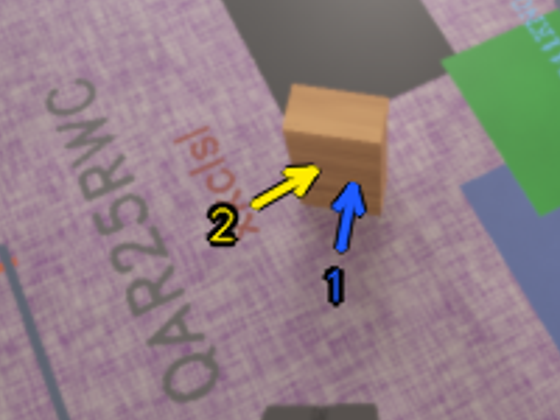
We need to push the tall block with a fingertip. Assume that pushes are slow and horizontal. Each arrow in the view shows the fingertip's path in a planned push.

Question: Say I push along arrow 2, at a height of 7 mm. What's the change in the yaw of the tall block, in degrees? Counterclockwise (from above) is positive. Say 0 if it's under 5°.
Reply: -18
